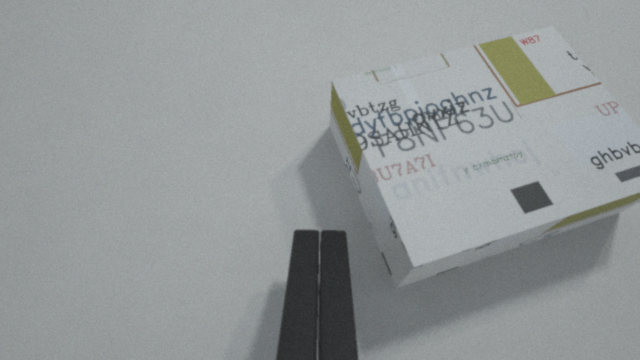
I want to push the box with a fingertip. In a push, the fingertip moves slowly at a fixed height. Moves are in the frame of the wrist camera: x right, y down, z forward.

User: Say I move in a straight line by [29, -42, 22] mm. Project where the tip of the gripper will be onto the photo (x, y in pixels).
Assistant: [413, 101]

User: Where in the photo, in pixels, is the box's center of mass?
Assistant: [479, 148]

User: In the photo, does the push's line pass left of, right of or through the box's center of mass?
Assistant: Left of it

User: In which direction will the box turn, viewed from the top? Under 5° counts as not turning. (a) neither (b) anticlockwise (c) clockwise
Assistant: c

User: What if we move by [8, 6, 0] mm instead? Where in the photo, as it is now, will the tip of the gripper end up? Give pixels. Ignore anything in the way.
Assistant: [349, 271]

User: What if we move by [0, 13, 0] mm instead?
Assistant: [319, 299]
